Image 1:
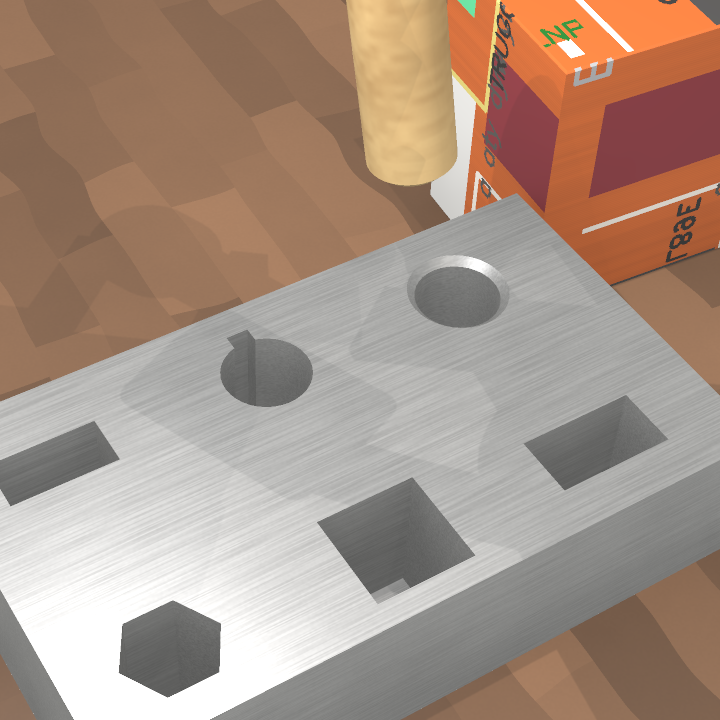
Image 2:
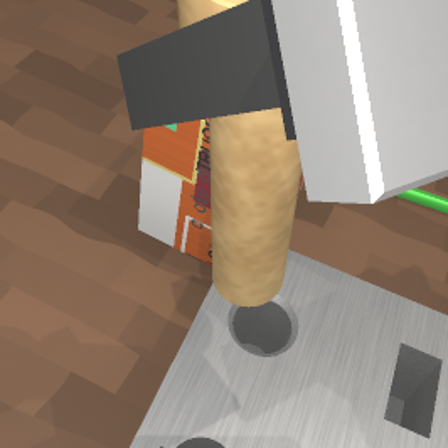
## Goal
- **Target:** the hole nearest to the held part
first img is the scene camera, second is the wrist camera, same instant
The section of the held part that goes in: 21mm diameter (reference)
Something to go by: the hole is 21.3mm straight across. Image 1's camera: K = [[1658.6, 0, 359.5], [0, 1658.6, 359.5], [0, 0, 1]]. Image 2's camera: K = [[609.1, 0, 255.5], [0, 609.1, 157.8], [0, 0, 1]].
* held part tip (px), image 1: (412, 162)
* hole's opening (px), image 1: (458, 290)
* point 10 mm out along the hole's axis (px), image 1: (461, 261)
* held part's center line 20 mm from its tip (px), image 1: (405, 91)
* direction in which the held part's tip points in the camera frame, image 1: [0.10, 0.70, 0.71]
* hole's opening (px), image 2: (263, 322)
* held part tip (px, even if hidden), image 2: (247, 277)
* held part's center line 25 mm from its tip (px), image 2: (251, 231)
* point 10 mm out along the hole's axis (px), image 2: (268, 308)
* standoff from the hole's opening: 39.0 mm
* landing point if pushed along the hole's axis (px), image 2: (229, 337)
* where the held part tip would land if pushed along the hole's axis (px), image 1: (402, 283)
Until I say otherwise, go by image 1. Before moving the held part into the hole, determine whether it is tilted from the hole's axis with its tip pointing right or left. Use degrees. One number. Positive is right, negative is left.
8
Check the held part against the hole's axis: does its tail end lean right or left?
left
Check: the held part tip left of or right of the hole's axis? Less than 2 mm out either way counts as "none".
left
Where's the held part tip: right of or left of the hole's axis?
left
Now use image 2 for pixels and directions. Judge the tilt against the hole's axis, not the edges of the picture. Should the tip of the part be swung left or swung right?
It should be swung left.
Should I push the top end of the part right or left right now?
Right
